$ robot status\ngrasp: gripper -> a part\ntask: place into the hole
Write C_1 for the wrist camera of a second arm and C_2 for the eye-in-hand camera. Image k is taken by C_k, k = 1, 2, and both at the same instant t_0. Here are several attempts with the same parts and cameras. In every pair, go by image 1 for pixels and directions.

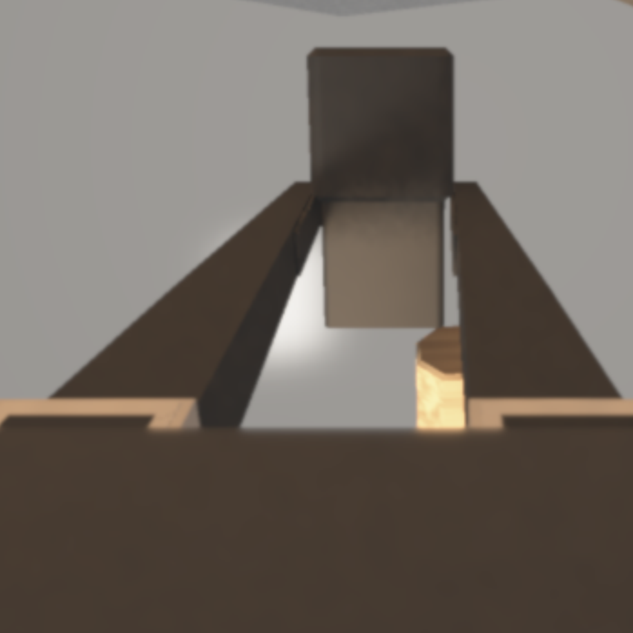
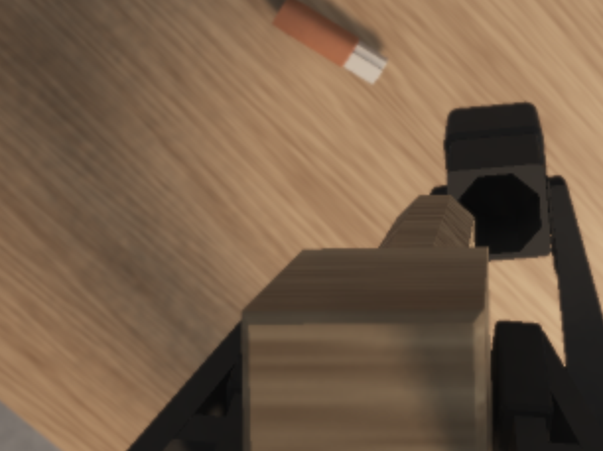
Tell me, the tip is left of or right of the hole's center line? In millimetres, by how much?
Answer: Right, 12.6 mm
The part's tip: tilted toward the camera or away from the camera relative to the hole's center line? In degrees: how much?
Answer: Toward, 11°
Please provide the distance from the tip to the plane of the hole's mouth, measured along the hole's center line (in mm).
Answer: 9.3 mm

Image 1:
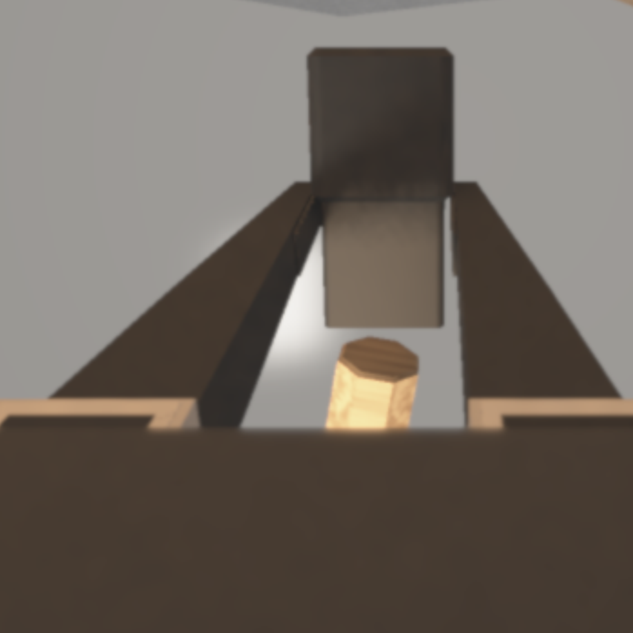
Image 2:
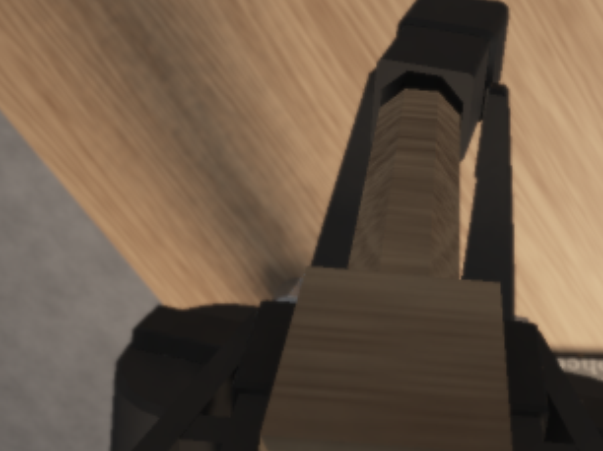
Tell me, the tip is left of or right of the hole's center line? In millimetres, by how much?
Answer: Left, 1.7 mm
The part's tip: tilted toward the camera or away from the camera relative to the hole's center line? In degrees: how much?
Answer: Toward, 1°
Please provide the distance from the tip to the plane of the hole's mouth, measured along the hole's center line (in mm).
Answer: 11.7 mm

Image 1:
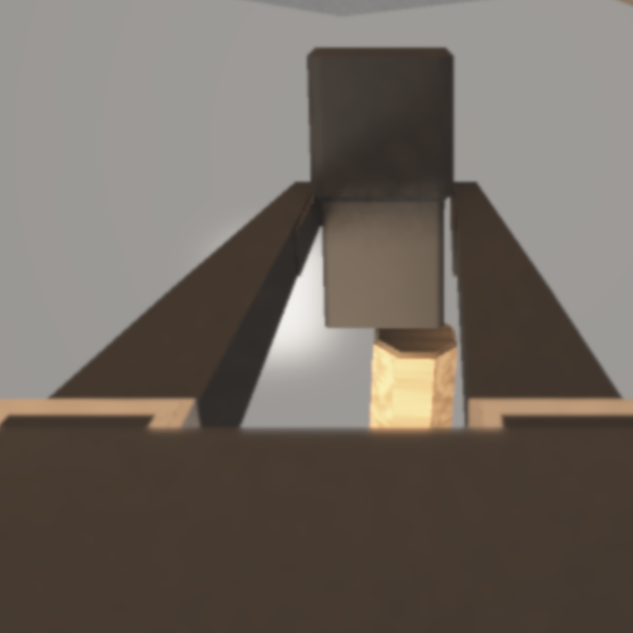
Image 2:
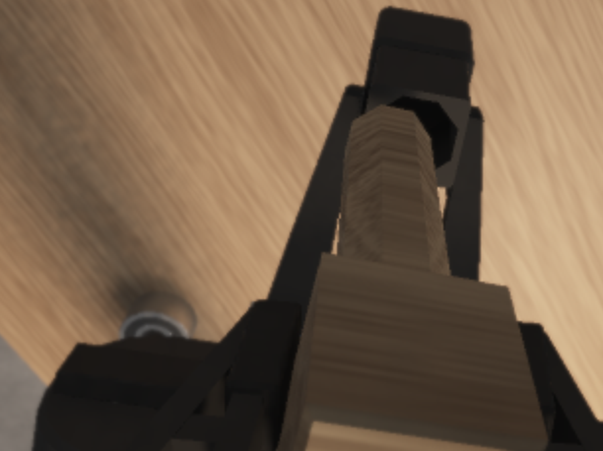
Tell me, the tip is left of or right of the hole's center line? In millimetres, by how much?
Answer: Right, 4.9 mm
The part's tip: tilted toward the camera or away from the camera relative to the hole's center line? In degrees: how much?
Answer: Toward, 4°
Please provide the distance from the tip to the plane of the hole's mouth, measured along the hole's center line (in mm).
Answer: 6.2 mm
